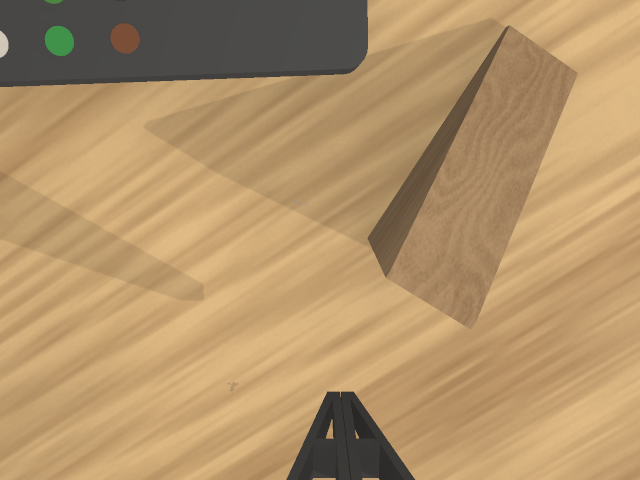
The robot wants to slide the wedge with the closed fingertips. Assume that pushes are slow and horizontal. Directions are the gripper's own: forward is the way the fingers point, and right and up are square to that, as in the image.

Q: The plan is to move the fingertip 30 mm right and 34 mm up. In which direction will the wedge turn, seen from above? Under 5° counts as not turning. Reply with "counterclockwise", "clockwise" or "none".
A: counterclockwise

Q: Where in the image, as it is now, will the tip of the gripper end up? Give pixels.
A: (462, 276)
